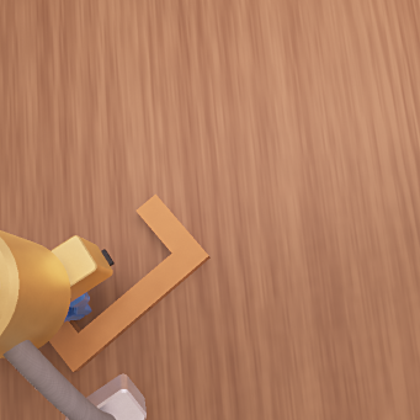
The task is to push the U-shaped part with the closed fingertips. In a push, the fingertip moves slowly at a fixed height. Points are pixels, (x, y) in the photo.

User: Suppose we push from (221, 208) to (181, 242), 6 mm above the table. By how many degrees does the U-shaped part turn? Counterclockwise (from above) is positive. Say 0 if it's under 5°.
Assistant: 0
